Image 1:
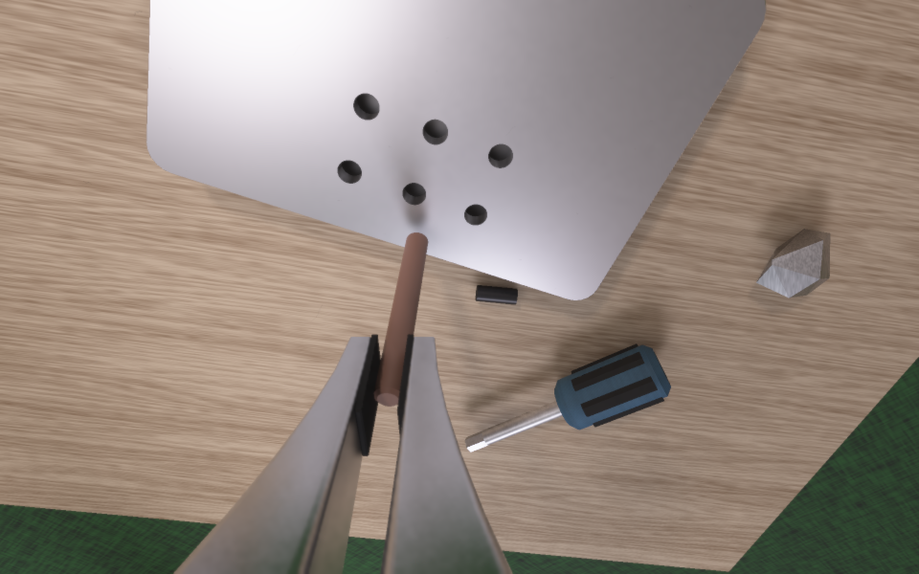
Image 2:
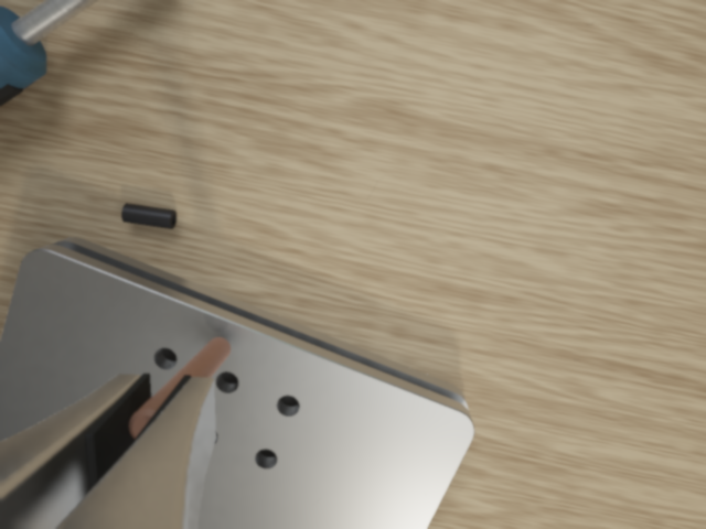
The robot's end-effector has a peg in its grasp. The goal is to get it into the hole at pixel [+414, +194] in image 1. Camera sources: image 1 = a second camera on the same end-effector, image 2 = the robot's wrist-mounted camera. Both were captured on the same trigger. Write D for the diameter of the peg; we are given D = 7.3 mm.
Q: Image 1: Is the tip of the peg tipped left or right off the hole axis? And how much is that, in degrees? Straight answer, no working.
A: right, 1 degree

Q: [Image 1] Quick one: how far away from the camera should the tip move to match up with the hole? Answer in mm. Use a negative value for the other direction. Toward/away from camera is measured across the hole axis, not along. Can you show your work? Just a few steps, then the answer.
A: Image 1: tip at (417, 239), hole at (414, 194)
Image 2: tip at (219, 347), hole at (227, 382)
Let g be the gap along the axis, d the offset away from image 1's camera, and s the offset to the right in image 1
s ≈ 3.5 mm
In image 1 it looks 14.4 mm out along the axis: 0.41 g + 0.91 d - 0.02 s = 14.4
In image 2 it looks -8.0 mm out along the axis: 0.49 g - 0.83 d + 0.26 s = -8.0
Solving: g = 5.0 mm, d = 13.7 mm
Final answer: -13.7

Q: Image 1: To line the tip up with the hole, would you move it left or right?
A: left

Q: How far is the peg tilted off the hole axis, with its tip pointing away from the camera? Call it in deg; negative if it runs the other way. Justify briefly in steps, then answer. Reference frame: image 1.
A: Tip at (417, 239)
50 mm back along its center line: (396, 354)
If it were straight, that would be at (403, 334)
The difference has a component of 21.6 px away from the camera
At about 2.98 px/mm, that's 21.6 / 2.98 = 7.2 mm
Its rear end leans asin(7.2 / 50) = 8° that way, so its tip points towards the camera
Final answer: -8

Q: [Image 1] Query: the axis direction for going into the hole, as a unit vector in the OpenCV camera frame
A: [0.00, -0.56, 0.83]

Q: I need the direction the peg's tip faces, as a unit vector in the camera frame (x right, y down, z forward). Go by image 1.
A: [0.05, -0.67, 0.74]

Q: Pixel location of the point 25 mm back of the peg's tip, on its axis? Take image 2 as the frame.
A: (198, 370)

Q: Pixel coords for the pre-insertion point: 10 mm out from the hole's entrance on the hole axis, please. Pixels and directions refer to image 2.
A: (218, 396)

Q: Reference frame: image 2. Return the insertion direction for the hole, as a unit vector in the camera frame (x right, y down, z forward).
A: [0.04, -0.23, 0.97]

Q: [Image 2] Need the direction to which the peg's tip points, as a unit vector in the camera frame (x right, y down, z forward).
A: [-0.01, -0.10, 1.00]

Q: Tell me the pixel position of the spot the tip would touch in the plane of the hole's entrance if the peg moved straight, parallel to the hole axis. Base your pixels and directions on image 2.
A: (223, 342)

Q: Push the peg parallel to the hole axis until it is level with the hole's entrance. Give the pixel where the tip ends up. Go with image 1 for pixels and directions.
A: (418, 232)

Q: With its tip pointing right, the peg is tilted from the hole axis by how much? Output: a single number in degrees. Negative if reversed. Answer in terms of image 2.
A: -3

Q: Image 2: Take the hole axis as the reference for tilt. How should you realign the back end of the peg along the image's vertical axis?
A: Tilt it down

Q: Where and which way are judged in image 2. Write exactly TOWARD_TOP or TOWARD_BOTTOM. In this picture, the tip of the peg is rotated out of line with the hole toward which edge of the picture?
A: TOWARD_BOTTOM

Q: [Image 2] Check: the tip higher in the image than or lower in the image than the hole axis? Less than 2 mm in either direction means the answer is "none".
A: higher
